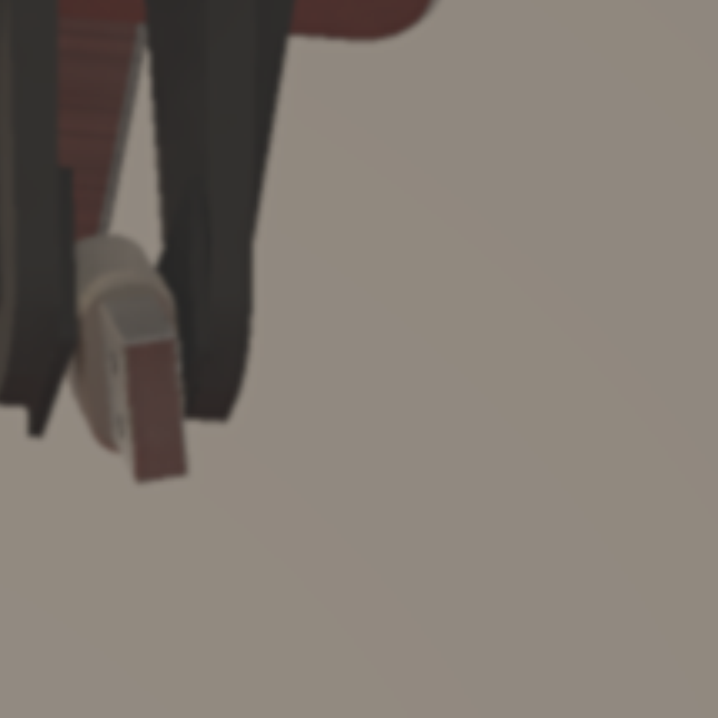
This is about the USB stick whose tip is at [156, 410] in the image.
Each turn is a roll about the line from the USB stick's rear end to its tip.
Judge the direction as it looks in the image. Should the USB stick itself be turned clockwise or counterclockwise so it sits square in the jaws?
clockwise
